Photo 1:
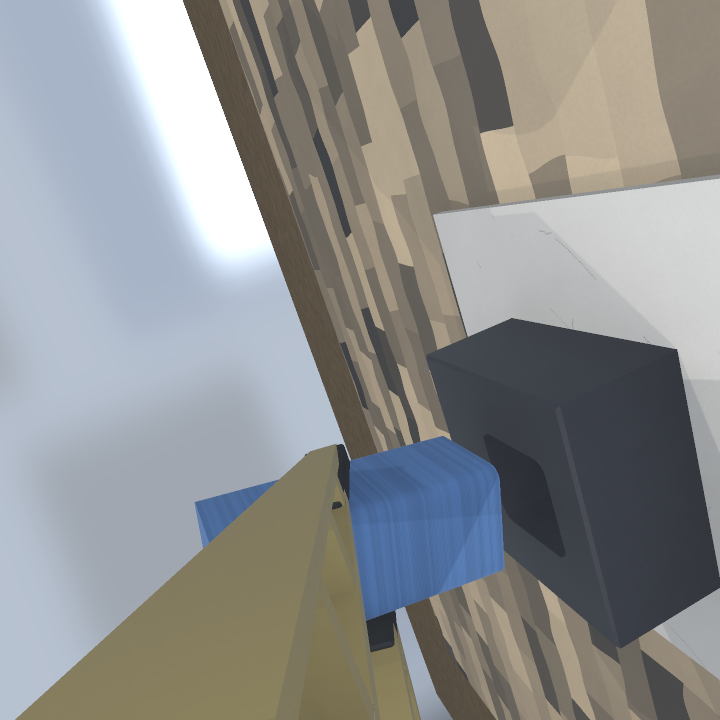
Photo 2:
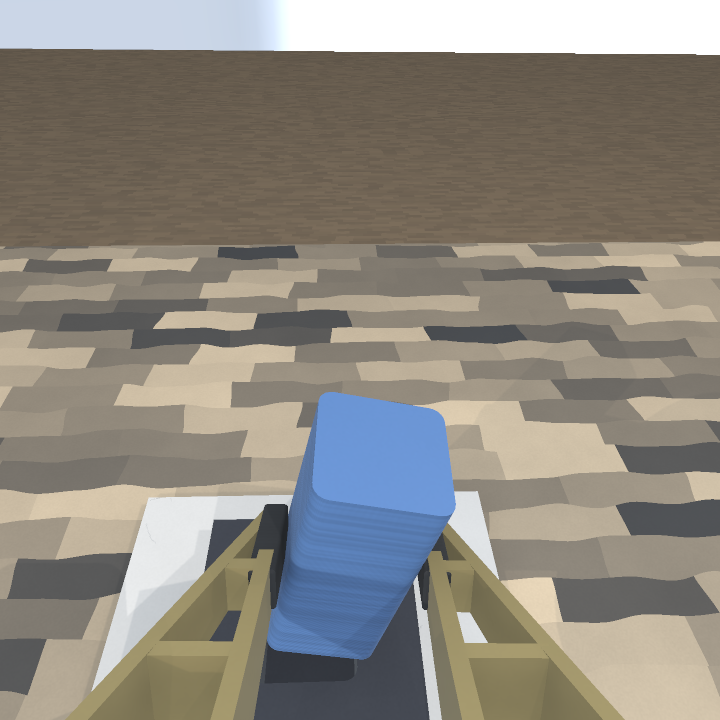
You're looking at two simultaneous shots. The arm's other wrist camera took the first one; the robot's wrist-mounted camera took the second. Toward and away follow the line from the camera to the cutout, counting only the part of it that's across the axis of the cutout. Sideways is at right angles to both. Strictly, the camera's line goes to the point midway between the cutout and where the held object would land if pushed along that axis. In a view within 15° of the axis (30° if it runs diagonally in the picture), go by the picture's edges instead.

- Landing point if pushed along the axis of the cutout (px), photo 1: [517, 476]
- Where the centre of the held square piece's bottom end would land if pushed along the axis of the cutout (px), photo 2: [324, 629]
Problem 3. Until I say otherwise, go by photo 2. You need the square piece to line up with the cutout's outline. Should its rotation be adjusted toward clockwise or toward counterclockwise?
It should be adjusted toward counterclockwise.
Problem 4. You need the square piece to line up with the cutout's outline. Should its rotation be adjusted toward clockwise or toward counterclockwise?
It should be adjusted toward counterclockwise.
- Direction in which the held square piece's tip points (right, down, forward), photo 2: [-0.23, 0.73, 0.65]
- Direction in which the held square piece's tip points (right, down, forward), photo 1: [0.92, -0.19, 0.35]
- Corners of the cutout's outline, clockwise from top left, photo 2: [260, 586], [354, 584], [357, 680], [250, 683]
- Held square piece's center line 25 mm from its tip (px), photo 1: [371, 530]
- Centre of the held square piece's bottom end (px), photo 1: [469, 500]
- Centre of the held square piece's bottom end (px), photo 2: [322, 602]
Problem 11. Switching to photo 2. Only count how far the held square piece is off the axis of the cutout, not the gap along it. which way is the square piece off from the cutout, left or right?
right
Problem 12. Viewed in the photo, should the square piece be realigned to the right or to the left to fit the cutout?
Left
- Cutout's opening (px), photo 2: [306, 630]
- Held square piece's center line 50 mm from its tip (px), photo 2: [371, 481]
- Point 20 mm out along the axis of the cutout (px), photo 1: [450, 529]
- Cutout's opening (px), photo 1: [522, 492]
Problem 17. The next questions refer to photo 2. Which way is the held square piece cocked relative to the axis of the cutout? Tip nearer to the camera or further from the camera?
Further
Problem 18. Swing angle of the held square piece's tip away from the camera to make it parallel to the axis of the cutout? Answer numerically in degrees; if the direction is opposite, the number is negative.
-5
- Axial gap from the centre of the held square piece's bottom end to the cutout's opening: 13.3 mm
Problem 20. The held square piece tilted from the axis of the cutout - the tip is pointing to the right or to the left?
Left
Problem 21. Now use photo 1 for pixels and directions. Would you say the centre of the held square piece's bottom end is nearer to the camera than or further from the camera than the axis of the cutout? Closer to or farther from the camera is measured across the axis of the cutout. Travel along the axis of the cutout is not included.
Nearer
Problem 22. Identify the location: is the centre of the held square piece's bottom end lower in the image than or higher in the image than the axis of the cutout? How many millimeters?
Higher, 3.9 mm
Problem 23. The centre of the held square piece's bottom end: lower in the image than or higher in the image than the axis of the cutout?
Higher
